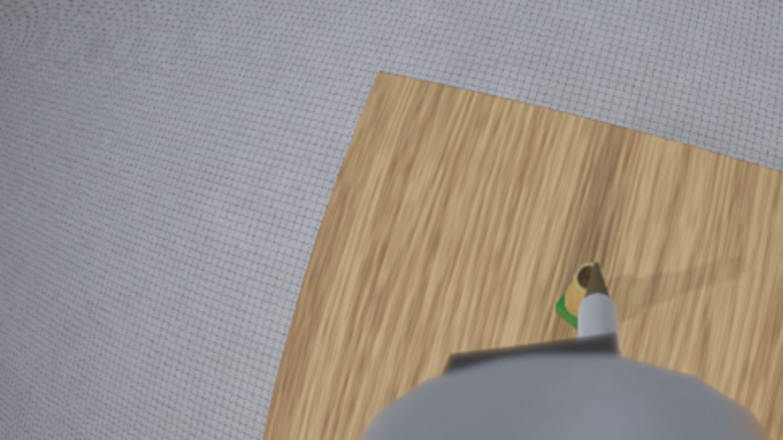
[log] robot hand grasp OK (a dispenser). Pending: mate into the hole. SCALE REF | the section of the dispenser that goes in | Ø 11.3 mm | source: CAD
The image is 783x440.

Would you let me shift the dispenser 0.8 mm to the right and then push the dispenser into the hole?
Not yet. That move goes the wrong way. Tilt the dispenser's rear end 3° to the right and 31° toward the top of the picture, pivoting on its tip. Shift the dispenser 0.8 mm to the left. Then slide it straight in.

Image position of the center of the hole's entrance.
[589, 277]

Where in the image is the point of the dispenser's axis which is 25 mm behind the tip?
[596, 287]

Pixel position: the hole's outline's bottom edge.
[589, 289]

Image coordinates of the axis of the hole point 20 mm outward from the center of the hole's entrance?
[592, 270]

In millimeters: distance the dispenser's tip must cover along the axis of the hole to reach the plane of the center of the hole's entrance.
Hard to tell from nearly end-on: about 22 to 51 mm. A side view would settle it.

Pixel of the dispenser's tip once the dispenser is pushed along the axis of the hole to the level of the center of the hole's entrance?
[591, 277]

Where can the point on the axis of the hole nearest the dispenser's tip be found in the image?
[594, 265]
